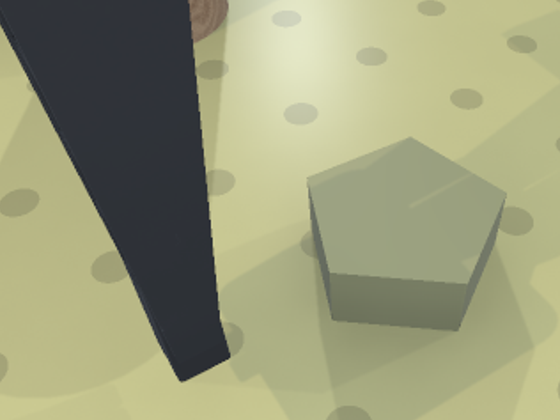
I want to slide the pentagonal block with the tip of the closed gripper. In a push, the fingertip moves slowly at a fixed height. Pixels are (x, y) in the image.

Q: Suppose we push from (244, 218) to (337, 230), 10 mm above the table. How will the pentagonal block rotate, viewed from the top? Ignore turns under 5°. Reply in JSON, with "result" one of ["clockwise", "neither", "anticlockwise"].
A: {"result": "neither"}
